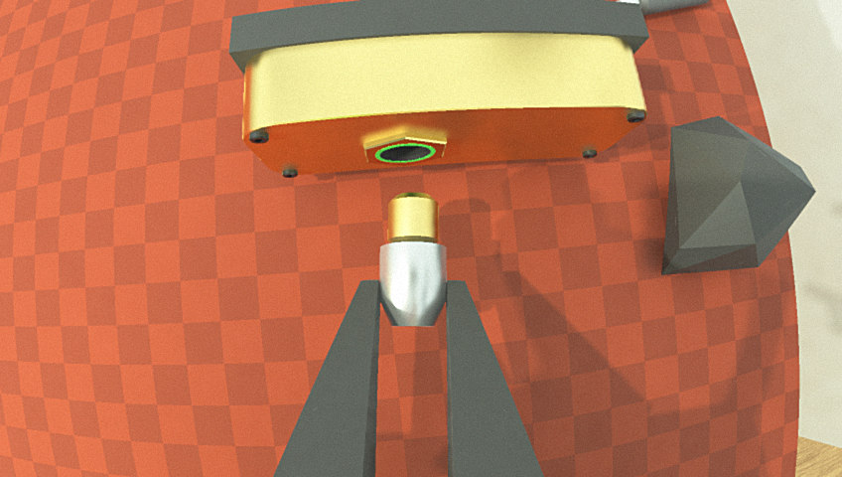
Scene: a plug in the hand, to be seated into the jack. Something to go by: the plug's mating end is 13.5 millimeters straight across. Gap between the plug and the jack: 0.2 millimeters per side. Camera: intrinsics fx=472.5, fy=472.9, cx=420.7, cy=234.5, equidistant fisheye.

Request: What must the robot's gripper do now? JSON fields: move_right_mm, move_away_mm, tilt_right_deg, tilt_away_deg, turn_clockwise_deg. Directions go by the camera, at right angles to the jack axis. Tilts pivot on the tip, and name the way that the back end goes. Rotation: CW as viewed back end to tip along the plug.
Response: {"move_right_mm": -1.3, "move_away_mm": -2.3, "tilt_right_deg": 5, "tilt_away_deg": 5, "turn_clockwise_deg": 0}
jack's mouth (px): [405, 153]
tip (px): [413, 197]
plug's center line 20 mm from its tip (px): [413, 271]
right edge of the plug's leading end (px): [430, 197]
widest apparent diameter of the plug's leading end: 35 px
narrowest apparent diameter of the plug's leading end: 10 px
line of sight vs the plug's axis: 73 degrees
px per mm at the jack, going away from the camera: 1.1
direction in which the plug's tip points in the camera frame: [0.00, -0.98, 0.21]
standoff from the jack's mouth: 11.8 mm
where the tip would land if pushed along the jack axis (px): [410, 155]
